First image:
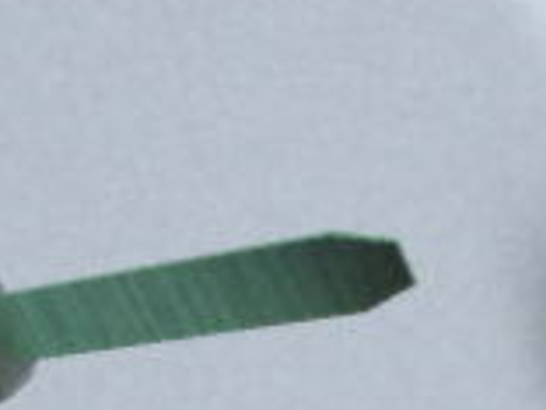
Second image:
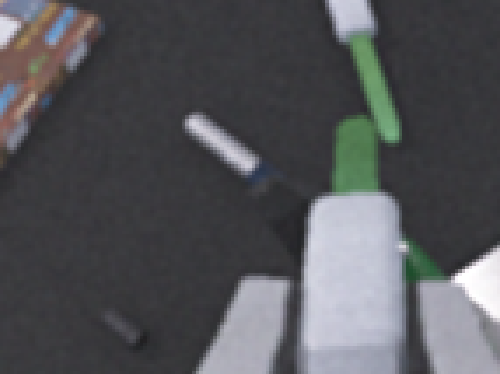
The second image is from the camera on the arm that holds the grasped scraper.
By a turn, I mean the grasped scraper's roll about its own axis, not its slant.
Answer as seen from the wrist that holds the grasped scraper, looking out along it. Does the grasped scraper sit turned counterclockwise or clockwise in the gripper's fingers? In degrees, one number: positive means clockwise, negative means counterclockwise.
-5
